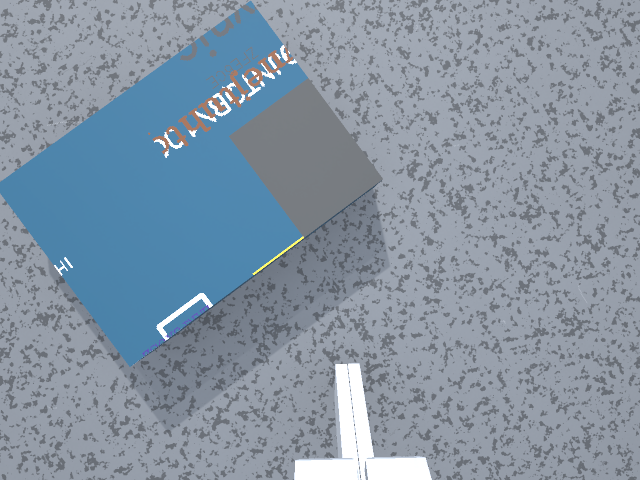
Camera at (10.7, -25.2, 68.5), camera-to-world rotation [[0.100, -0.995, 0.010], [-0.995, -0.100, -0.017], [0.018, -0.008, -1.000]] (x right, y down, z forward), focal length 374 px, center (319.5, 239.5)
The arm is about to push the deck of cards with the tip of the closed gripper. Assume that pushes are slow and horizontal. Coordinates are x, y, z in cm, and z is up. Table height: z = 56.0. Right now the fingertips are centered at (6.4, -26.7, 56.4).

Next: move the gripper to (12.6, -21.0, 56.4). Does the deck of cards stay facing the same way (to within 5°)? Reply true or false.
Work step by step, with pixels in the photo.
The push goes from (346, 381) to (188, 169).
In the photo, it goes mostly up.
The center of mass is at (200, 187). Projected to the push's height, it's at (204, 189).
The push's line passes through the center of mass.
Pushing up, through the center of mass, slides it with almost no turn.
Answer: true
